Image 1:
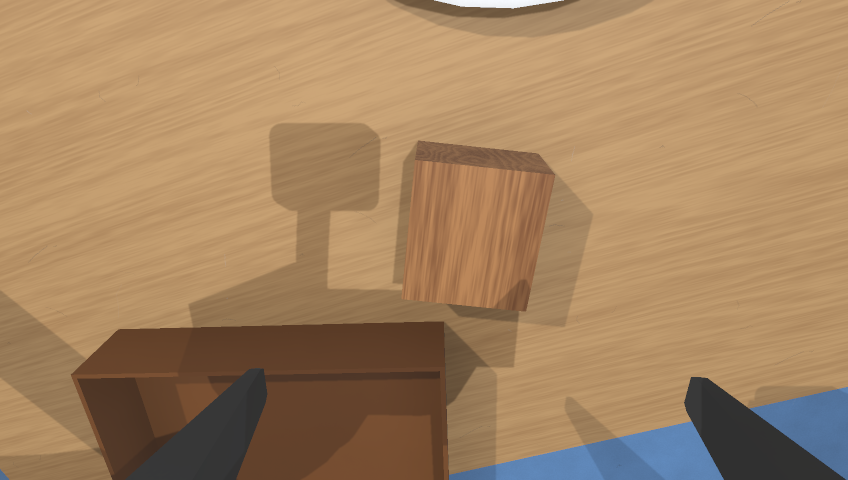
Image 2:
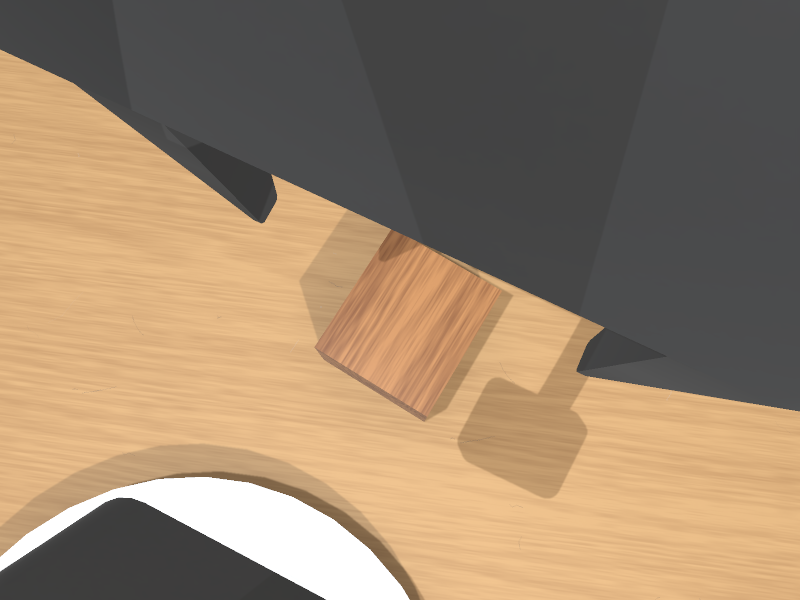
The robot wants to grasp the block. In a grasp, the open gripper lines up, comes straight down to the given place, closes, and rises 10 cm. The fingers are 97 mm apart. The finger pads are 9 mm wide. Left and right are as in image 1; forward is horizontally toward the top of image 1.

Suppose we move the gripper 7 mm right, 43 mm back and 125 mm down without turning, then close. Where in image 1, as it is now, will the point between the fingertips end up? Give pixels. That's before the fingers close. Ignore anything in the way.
(467, 288)

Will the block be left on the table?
No

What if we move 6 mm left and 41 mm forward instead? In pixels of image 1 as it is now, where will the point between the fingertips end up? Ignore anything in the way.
(454, 217)

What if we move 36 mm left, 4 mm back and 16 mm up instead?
(301, 452)

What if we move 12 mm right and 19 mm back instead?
(520, 449)

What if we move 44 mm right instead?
(668, 388)

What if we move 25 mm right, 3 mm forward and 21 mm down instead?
(565, 326)

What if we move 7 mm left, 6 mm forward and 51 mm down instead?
(442, 264)

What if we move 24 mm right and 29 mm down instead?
(553, 318)

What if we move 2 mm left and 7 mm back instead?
(465, 408)
